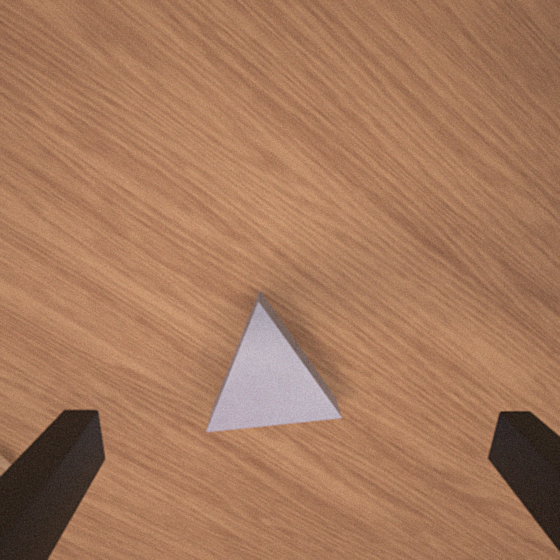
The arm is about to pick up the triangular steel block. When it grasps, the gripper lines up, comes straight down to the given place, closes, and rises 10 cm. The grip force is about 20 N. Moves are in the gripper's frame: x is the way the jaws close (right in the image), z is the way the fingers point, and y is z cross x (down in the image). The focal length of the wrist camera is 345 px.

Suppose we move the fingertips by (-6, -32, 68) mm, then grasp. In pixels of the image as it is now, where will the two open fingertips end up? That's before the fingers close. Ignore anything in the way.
(153, 256) and (397, 260)

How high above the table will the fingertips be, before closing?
7 mm

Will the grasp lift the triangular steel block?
No.
